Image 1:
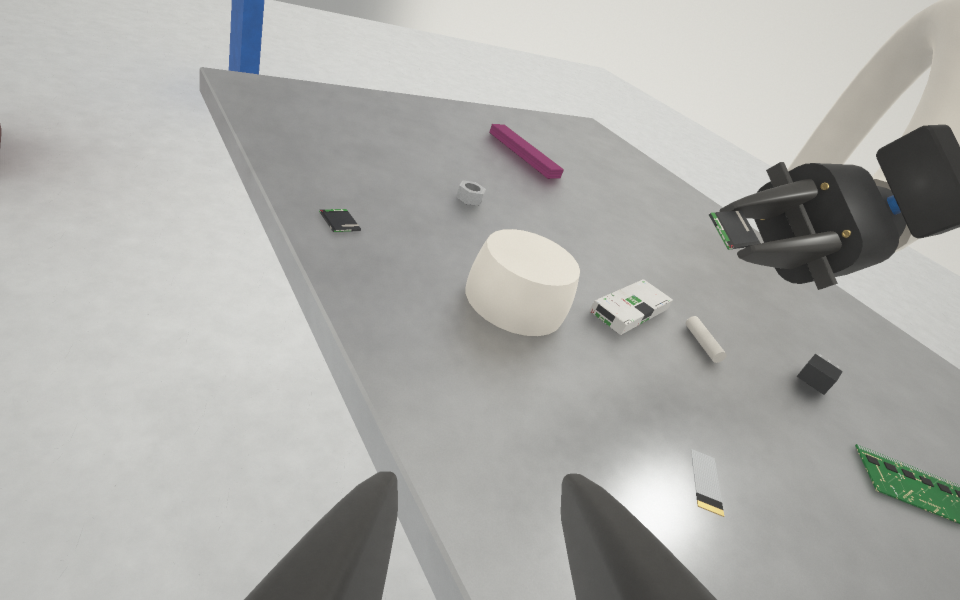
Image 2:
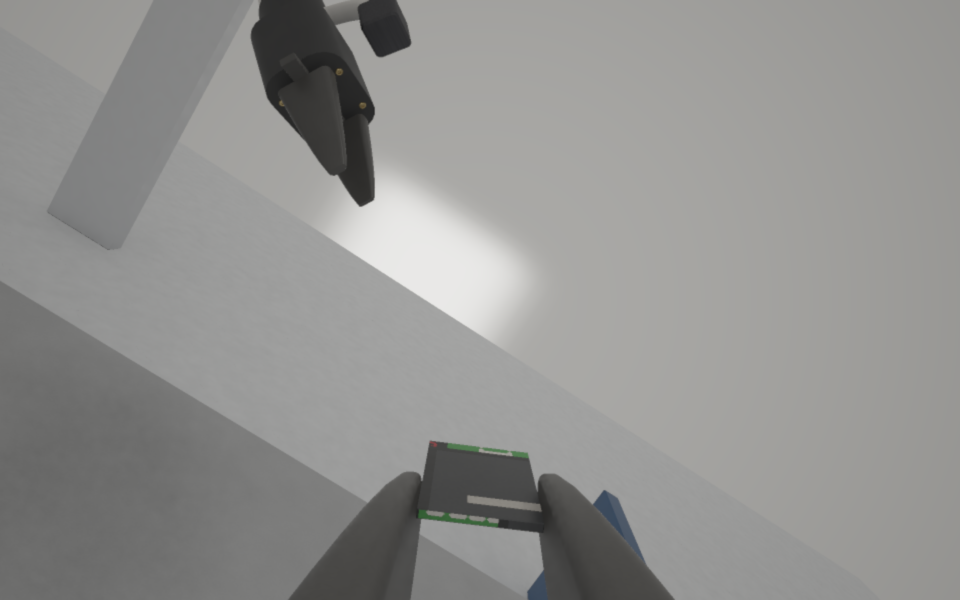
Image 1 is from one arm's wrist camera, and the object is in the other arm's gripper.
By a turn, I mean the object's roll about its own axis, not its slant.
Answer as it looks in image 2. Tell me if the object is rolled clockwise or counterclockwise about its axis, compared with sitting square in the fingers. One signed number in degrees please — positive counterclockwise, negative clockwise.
-7
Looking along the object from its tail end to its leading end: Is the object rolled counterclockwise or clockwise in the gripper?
Clockwise
